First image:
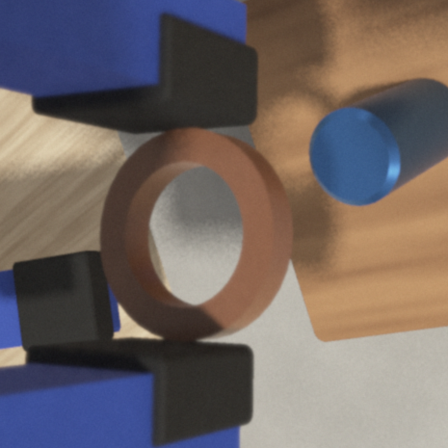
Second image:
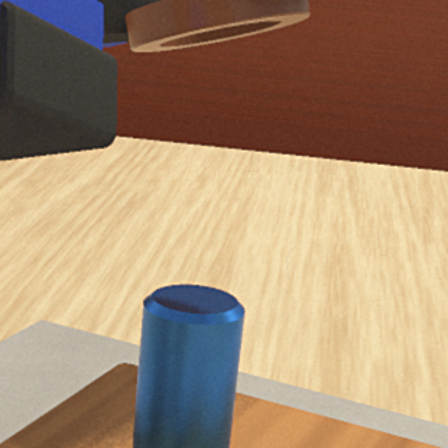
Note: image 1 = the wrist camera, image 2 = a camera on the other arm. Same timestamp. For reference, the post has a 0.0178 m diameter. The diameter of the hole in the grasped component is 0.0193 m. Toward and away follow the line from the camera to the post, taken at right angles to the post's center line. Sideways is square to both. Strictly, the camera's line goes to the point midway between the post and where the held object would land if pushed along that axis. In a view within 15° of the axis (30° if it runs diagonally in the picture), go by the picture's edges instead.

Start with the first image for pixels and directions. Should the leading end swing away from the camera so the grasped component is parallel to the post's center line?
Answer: no
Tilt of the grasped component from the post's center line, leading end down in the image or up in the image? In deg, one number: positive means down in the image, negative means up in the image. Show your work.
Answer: Leading end at (204, 235)
10 mm back along its center line: (159, 232)
If it were straight, that would be at (160, 258)
The difference has a component of 22.8 px up in the image
At about 7.78 px/mm, that's 22.8 / 7.78 = 2.9 mm
Its back end leans asin(2.9 / 10) = 17° that way, so its leading end points down in the image
Answer: +17
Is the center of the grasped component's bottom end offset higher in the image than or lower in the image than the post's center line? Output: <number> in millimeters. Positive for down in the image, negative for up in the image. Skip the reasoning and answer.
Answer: +0.2
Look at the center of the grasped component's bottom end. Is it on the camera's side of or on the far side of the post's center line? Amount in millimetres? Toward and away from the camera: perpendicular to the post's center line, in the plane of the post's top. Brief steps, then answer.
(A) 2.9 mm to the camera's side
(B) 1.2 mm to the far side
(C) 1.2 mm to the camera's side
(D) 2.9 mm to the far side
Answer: The first image: leading end at (204, 235), post at (349, 159)
The second image: leading end at (220, 34), post at (194, 298)
Let g be the gap along the axis, d the offset away from the first image's camera, and s the offset downward in the first image
s ≈ 0.2 mm
In the first image it looks 22.5 mm out along the axis: 0.48 g + 0.88 d = 22.5
In the second image it looks 41.6 mm out along the axis: 0.94 g - 0.33 d - 0.07 s = 41.6
Solving: g = 44.7 mm, d = 1.2 mm
Answer: B
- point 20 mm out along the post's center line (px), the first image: (295, 187)
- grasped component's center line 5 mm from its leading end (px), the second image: (214, 1)
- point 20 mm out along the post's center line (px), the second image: (205, 185)
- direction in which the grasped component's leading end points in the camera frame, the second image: [0.18, 0.97, 0.18]
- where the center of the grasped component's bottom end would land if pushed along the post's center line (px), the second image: (194, 300)
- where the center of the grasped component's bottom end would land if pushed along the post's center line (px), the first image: (345, 163)
